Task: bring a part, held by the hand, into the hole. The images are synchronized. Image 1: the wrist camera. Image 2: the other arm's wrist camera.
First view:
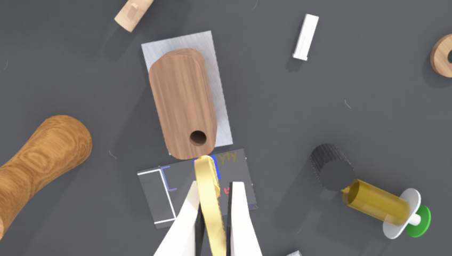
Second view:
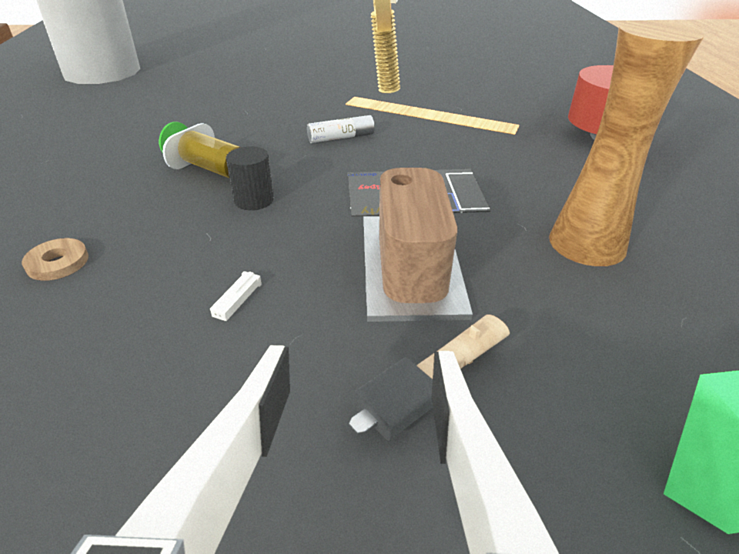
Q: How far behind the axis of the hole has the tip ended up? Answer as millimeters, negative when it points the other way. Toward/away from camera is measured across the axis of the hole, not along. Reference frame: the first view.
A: -4.5
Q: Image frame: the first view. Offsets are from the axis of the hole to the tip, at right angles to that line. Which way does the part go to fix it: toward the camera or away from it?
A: Away from the camera, 4.5 mm.
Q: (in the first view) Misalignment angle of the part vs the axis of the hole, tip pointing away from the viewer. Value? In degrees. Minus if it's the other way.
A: 2
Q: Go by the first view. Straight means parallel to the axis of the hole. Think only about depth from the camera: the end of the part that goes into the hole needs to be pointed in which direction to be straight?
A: Toward the camera
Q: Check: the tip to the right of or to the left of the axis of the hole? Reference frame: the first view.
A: right
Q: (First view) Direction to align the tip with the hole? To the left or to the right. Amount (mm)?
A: left, 6.7 mm
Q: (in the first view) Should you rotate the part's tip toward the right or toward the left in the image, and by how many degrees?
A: Toward the right, 7°
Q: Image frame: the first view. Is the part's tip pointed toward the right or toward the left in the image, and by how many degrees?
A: Toward the left, 7°
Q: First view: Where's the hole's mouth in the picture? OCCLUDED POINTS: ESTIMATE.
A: (198, 138)
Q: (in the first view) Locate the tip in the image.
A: (204, 163)
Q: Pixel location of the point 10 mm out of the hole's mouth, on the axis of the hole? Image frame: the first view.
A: (196, 143)
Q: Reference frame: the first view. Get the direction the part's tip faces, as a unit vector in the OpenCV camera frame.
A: [-0.12, -0.31, 0.94]
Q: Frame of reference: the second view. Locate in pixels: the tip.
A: (389, 89)
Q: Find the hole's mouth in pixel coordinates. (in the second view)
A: (401, 179)
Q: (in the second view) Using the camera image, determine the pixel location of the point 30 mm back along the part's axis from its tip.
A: (382, 17)
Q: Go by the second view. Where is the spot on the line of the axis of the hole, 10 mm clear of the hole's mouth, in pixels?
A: (402, 162)
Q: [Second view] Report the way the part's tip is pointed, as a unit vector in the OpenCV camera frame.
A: [0.12, 0.78, 0.62]
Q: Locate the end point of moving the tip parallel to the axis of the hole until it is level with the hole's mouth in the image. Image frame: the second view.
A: (386, 181)
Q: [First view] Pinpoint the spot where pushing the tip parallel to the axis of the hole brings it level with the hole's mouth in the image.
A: (209, 133)
